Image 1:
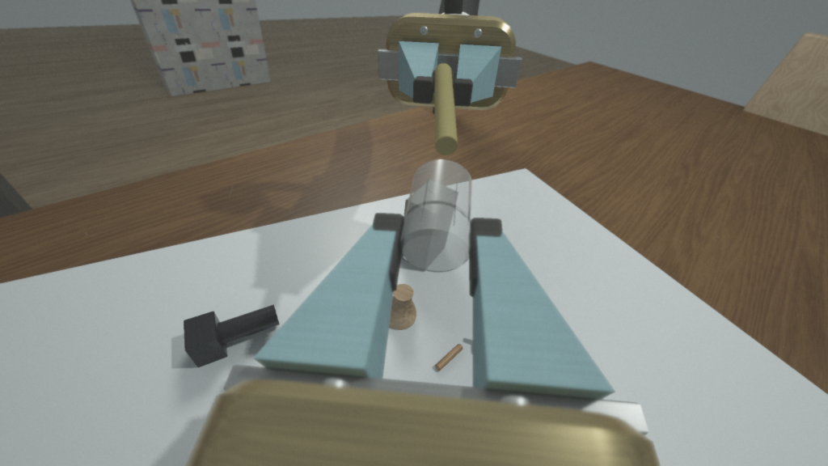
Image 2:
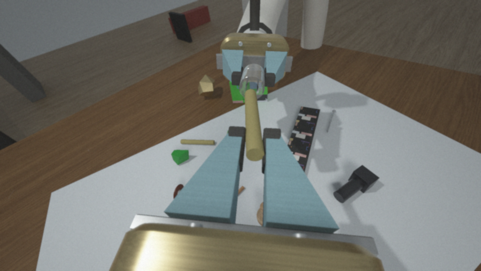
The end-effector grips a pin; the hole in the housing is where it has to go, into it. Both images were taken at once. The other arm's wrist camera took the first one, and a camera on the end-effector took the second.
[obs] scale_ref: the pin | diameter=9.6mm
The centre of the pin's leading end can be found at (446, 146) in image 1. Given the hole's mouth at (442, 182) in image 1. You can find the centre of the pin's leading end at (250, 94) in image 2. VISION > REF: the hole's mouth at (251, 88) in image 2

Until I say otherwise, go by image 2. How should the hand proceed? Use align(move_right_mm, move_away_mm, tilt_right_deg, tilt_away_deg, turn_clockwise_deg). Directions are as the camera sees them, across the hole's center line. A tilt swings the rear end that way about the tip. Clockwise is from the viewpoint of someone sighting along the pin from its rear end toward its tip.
align(0.4, 3.4, -5, 0, 0)
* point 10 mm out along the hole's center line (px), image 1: (444, 166)
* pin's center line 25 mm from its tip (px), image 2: (251, 110)
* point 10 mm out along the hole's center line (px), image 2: (251, 93)
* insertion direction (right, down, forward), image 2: [0.10, -0.62, 0.78]
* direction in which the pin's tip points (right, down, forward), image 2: [0.01, -0.63, 0.78]
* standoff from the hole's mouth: 19.3 mm
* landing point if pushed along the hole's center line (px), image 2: (251, 85)
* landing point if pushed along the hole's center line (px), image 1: (442, 176)

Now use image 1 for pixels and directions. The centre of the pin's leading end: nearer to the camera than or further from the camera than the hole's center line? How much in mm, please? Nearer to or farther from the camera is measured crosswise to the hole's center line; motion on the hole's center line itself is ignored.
nearer, 3.5 mm

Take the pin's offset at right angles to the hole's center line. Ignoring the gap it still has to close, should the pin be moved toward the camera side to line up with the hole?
No

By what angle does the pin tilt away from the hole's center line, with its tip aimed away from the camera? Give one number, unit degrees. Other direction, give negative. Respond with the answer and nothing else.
0
